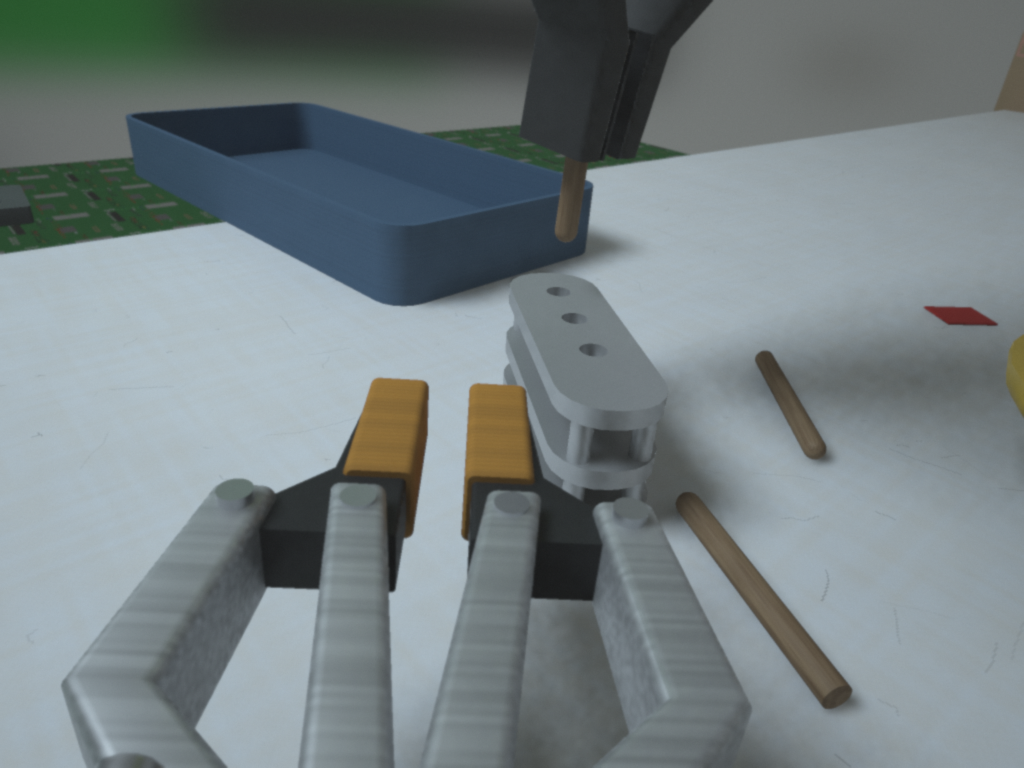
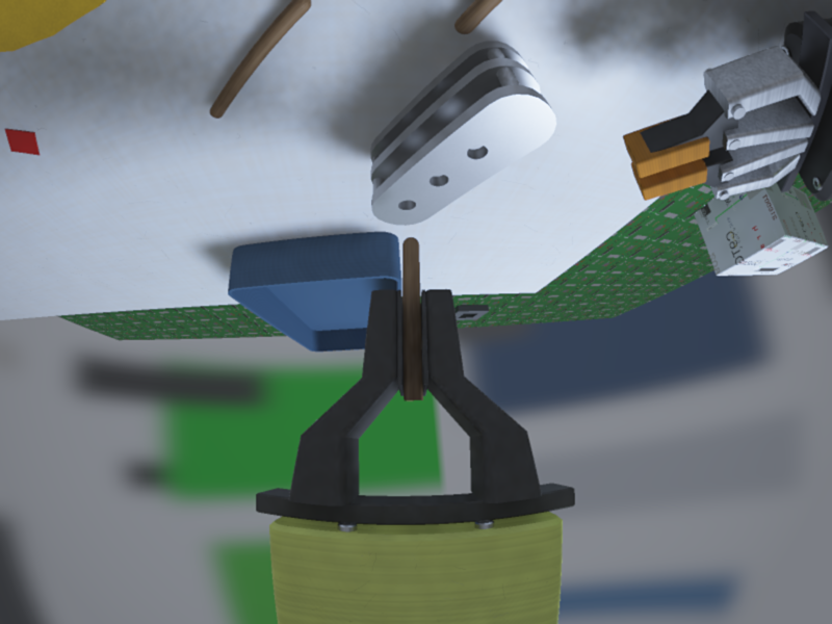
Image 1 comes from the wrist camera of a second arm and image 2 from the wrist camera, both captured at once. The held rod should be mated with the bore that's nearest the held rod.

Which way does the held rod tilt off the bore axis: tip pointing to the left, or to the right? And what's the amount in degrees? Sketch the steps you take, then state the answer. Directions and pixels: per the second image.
Tip at (410, 238)
50 mm back along its center line: (413, 383)
If it were straight, that would be at (423, 382)
The difference has a component of 10.7 px to the left
At about 3.24 px/mm, that's 10.7 / 3.24 = 3.3 mm
Its back end leans asin(3.3 / 50) = 4° that way, so its tip points to the right
Final answer: 4° right
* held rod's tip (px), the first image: (564, 241)
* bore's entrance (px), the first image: (558, 291)
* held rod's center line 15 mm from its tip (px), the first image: (573, 184)
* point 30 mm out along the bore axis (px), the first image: (570, 182)
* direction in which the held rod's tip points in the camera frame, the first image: [-0.11, 0.89, 0.44]
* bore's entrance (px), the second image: (407, 205)
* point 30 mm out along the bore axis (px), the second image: (413, 279)
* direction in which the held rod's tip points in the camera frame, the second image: [-0.02, -0.96, 0.28]
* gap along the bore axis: 14.4 mm
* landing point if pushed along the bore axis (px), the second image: (407, 204)
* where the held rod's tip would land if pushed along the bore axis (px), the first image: (559, 292)
